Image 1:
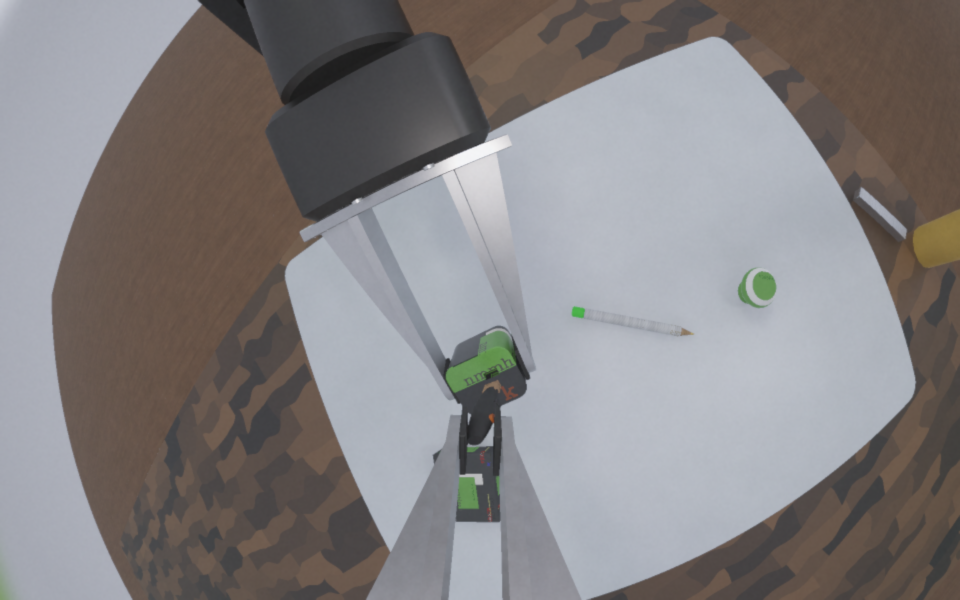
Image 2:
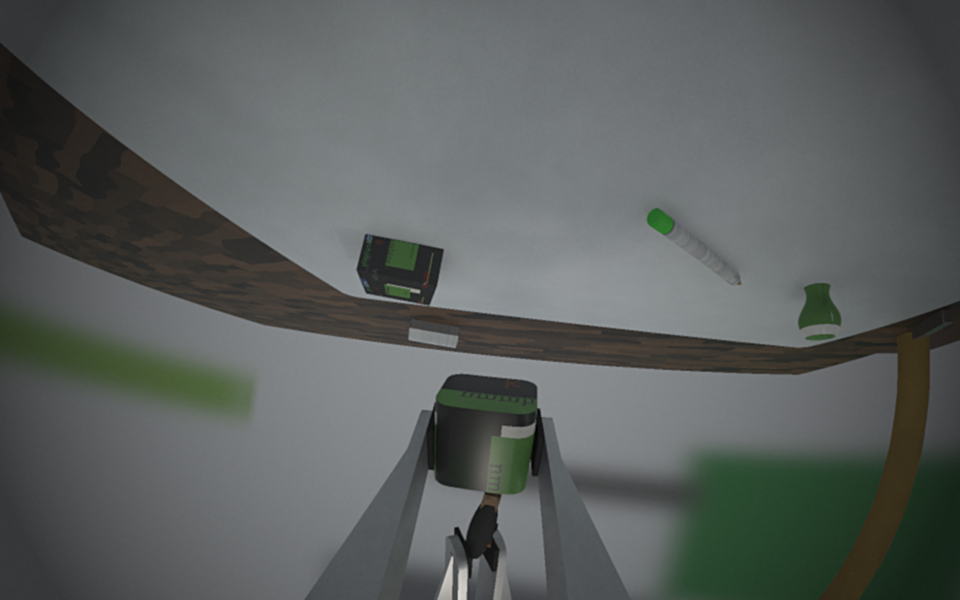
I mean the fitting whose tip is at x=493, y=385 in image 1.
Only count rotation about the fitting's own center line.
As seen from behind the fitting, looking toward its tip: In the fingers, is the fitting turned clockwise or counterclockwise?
counterclockwise
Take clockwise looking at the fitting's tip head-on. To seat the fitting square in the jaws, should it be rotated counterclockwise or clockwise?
counterclockwise
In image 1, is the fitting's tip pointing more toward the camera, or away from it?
away
